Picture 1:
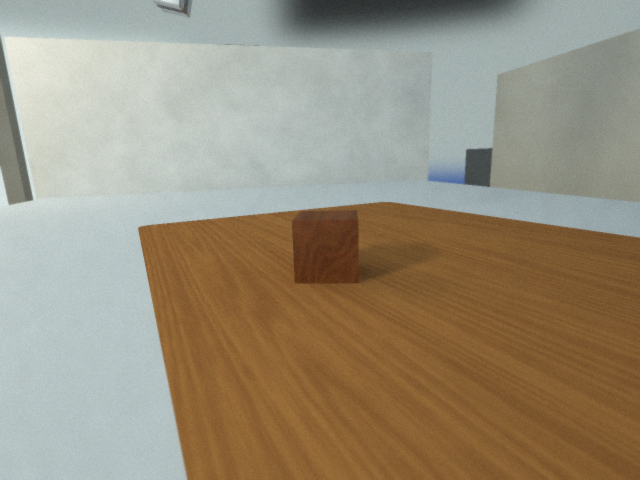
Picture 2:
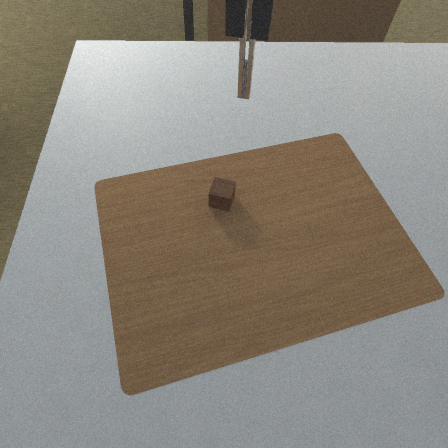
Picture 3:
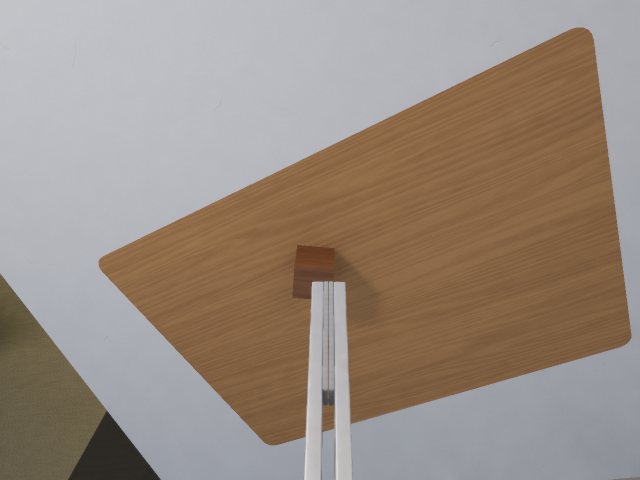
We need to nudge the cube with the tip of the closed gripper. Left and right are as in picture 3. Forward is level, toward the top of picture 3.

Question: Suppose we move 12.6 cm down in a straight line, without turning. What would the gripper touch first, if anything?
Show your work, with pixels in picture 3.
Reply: Path of the gripper's tip: [328, 290] to [328, 174]
Height above the table: 11.0 cm to -1.6 cm
After 11.0 cm, a finger hits the table at [330, 191].
Answer: The table
